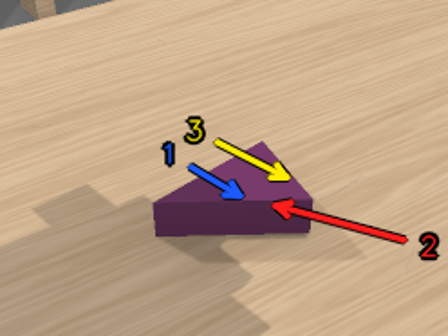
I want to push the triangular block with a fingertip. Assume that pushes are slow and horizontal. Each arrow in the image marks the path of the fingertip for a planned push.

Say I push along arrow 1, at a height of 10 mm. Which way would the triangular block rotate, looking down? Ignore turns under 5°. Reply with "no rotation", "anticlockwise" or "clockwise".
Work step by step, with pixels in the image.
The push goes from [191, 167] to [240, 196].
In the image, it goes mostly right.
The center of mass is at [243, 196].
The push's line passes through the center of mass.
Pushing right, through the center of mass, slides it with almost no turn.
Answer: no rotation
